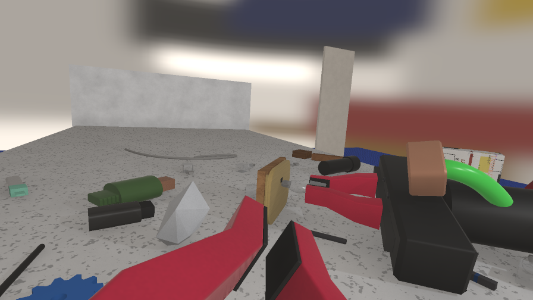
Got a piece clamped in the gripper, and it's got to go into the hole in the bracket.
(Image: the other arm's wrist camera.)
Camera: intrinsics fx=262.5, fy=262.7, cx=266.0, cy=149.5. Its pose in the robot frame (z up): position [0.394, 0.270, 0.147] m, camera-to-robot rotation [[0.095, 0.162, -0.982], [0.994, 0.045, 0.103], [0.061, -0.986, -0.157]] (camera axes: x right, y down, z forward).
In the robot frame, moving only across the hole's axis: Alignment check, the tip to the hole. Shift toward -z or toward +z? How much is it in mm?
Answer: 3.4 mm +z
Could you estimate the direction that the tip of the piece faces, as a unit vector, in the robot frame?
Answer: [-0.35, -0.93, 0.08]
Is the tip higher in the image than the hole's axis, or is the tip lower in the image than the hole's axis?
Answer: lower
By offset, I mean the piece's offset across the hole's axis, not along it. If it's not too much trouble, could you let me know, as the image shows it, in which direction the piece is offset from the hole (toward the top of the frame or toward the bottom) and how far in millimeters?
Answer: Toward the bottom of the frame, 3.0 mm
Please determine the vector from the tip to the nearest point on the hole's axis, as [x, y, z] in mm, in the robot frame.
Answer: [1.0, -0.4, 3.4]
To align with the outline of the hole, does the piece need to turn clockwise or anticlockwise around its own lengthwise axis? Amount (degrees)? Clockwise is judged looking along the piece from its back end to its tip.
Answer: Hard to tell from this view: somewhere between 21.0° clockwise and 31.0° anticlockwise. A closer look or another angle would help.
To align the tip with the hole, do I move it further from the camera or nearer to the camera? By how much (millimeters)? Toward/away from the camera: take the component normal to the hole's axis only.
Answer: Unclear from this view: probably between 14.0 mm nearer and 6.0 mm further. I'd look again from closer, or from another side.
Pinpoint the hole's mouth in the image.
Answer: (281, 180)
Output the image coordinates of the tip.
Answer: (281, 183)
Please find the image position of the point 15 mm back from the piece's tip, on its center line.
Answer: (296, 186)
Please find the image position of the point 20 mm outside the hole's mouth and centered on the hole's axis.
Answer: (301, 183)
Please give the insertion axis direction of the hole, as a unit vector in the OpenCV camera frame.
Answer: [-0.95, -0.10, 0.29]
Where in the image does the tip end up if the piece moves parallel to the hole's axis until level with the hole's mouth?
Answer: (281, 183)
